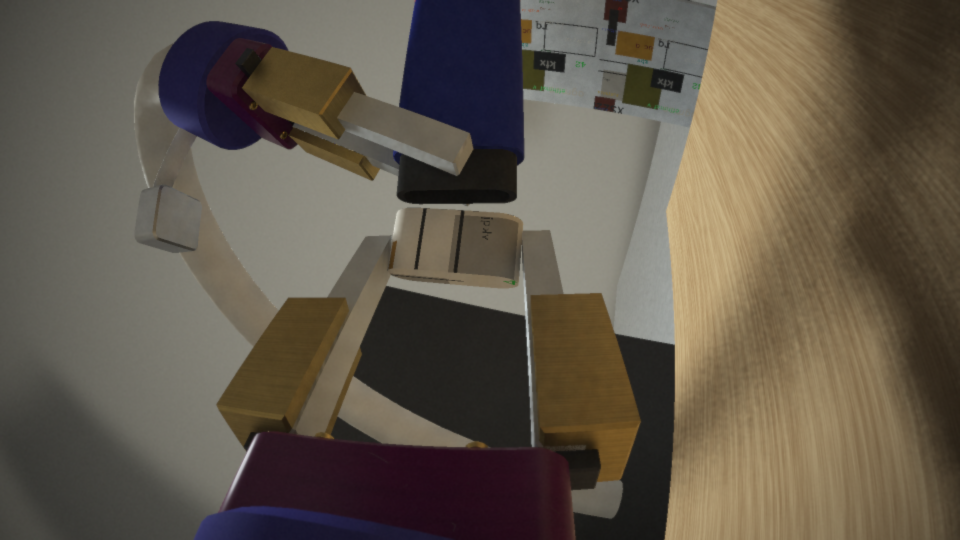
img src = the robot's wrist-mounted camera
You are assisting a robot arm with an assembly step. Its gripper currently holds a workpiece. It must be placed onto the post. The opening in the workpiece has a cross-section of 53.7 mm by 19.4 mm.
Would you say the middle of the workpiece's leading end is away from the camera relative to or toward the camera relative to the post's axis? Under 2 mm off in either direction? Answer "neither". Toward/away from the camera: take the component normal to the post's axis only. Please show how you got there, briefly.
Leading end at (459, 219), post at (456, 196)
Gap along the axis ≈ 7.5 mm
Pushed straight on, it lands at (460, 203)
Its miss has a component of 6.9 px away from the camera
Scale that way ≈ 0.77 px/mm
Offset = 6.9 / 0.77 = 9.0 mm
Answer: away
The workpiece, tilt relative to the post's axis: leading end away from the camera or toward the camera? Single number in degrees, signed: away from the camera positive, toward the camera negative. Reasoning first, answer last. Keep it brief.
Leading end at (459, 219)
20 mm back along its center line: (453, 262)
If it were straight, that would be at (457, 263)
The difference has a component of 0.5 px toward the camera
At about 0.46 px/mm, that's 0.5 / 0.46 = 1.1 mm
Its rear end leans asin(1.1 / 20) = 3° that way, so its leading end points away from the camera
Answer: 3
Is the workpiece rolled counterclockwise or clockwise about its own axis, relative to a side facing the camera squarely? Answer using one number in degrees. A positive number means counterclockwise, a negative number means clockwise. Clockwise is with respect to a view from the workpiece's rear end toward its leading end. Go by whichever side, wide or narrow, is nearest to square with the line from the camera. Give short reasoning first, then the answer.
Across its leading end, its midline runs from (398, 215) to (523, 223)
Square to the camera, that would run from (396, 211) to (521, 227)
So it's rolled about 10° counterclockwise
Answer: 10
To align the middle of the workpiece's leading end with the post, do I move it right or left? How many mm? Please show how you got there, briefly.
Leading end at (459, 219), post at (456, 196)
Gap along the axis ≈ 7.5 mm
Pushed straight on, it lands at (460, 203)
Its miss has a component of 4.2 px right
Scale that way ≈ 2.25 px/mm
Offset = 4.2 / 2.25 = 1.9 mm
Answer: 1.9 mm left
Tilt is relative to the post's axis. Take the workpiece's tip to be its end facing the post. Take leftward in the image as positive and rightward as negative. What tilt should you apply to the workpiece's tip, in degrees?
5°
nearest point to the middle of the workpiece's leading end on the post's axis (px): (455, 213)
